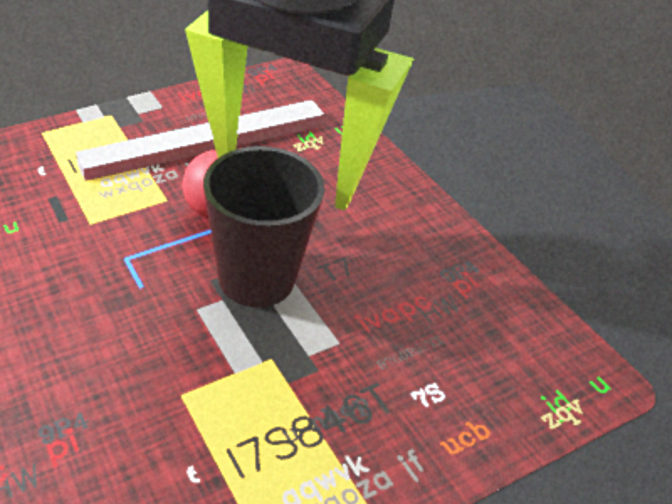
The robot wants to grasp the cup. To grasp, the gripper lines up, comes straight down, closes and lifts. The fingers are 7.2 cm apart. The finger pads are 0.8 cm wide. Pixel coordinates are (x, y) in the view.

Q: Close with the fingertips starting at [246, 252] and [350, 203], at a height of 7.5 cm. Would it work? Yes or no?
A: No
